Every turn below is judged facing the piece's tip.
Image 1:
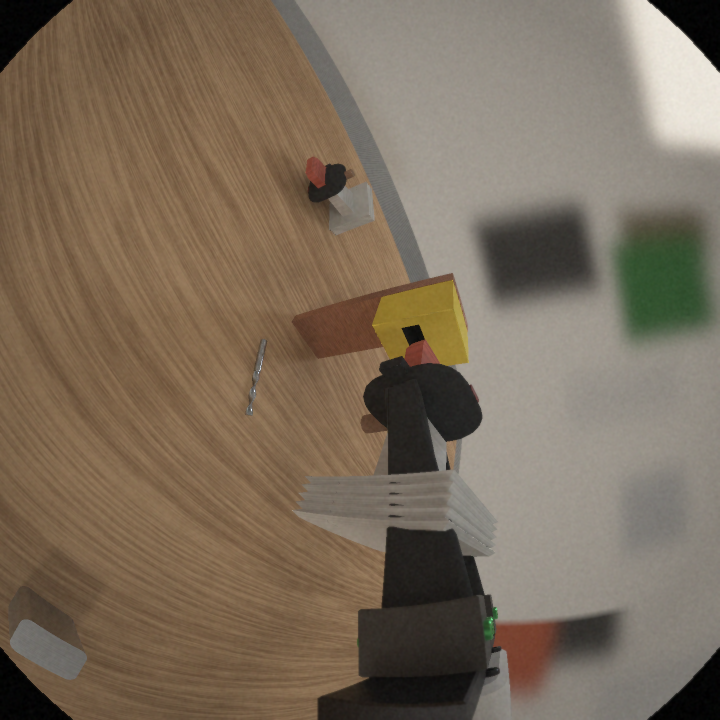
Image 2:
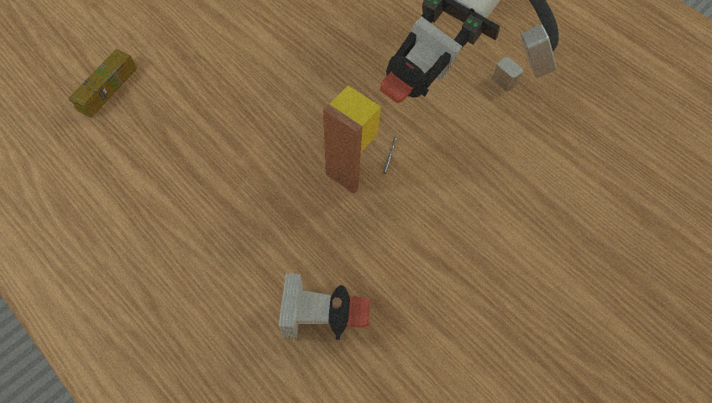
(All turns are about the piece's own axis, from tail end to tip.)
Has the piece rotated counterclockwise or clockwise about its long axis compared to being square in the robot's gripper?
Clockwise
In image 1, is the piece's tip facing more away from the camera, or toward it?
Away
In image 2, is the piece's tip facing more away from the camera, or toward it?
Toward
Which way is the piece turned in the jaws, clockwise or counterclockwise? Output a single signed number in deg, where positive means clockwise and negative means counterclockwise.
+9
